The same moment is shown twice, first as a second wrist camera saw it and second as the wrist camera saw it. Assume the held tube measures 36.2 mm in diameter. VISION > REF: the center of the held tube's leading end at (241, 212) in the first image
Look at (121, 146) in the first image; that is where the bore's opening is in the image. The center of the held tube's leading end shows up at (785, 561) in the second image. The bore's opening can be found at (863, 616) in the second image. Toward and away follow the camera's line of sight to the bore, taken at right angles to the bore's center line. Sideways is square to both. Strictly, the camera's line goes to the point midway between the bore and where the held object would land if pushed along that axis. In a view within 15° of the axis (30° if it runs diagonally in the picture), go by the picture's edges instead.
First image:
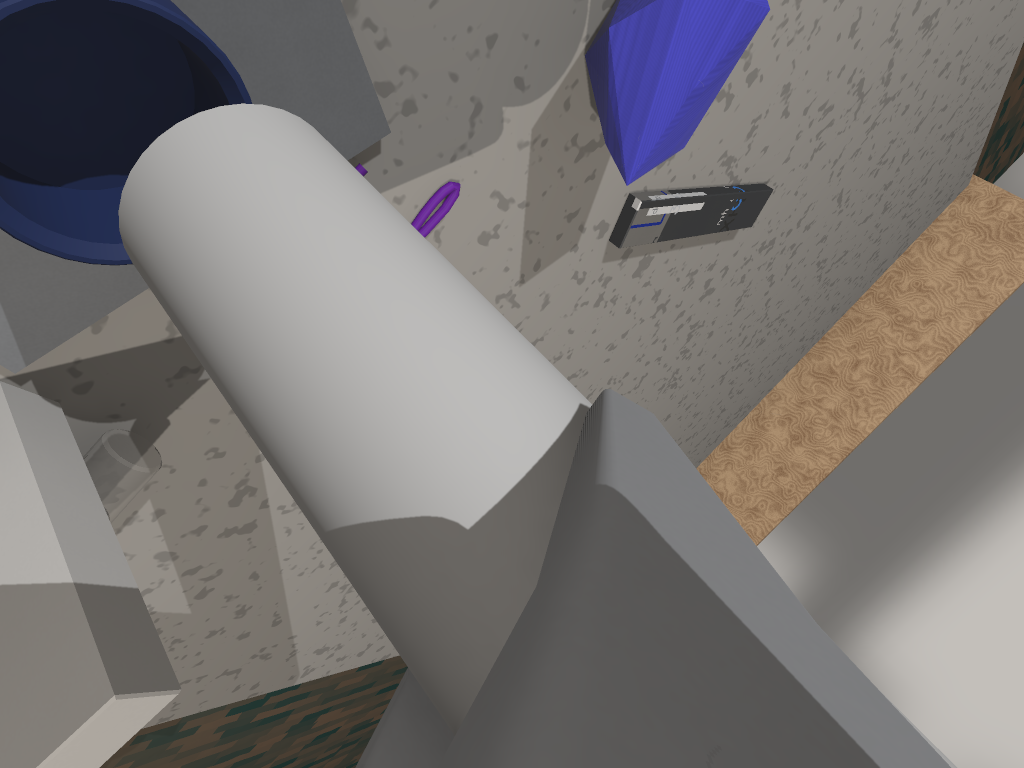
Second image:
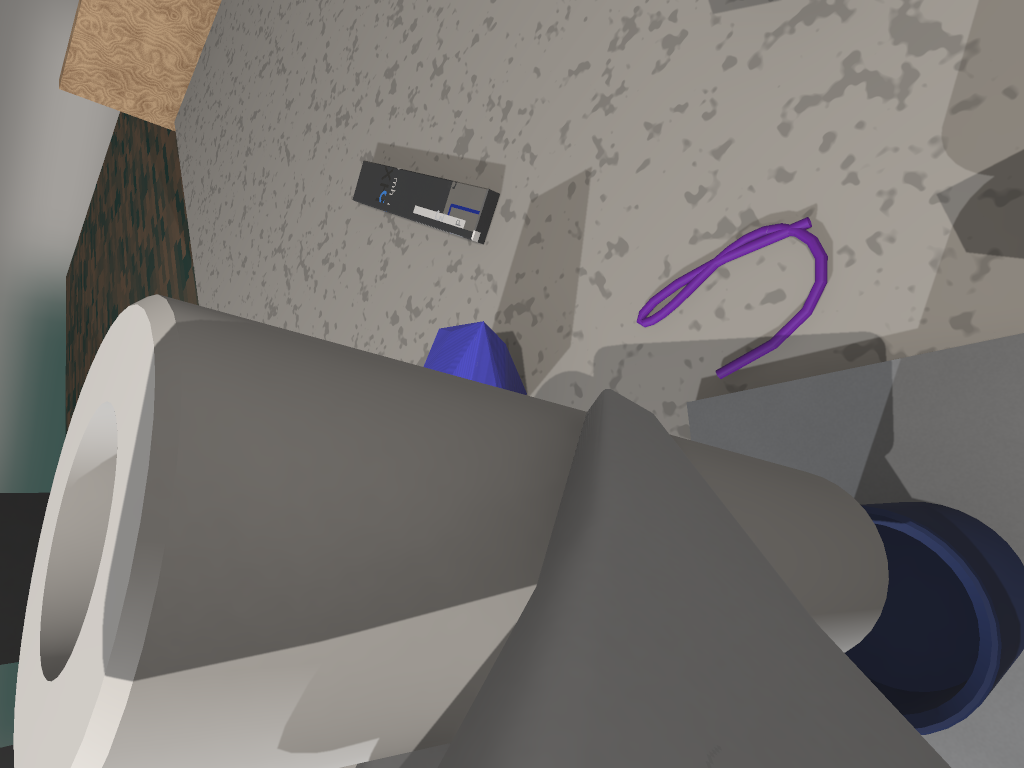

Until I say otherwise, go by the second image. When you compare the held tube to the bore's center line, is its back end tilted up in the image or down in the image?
Up
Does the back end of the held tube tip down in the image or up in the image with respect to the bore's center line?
Up
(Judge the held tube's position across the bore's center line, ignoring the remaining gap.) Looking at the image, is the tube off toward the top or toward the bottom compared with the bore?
It's off toward the top of the image.
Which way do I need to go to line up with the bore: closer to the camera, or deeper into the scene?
Closer to the camera.
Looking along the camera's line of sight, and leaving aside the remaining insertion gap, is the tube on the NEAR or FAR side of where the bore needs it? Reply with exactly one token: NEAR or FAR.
FAR
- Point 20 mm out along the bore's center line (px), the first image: (167, 211)
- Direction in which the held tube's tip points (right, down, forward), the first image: [-0.64, -0.67, 0.38]
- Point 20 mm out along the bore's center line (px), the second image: (826, 632)
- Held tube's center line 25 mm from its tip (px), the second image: (721, 559)
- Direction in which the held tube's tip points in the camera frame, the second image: [0.73, 0.20, 0.66]
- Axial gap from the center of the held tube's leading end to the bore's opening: 12.8 mm
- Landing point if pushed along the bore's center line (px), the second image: (809, 556)
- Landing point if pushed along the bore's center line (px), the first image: (211, 175)
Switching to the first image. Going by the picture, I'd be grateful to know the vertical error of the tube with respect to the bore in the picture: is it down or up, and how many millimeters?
Down, 9.6 mm
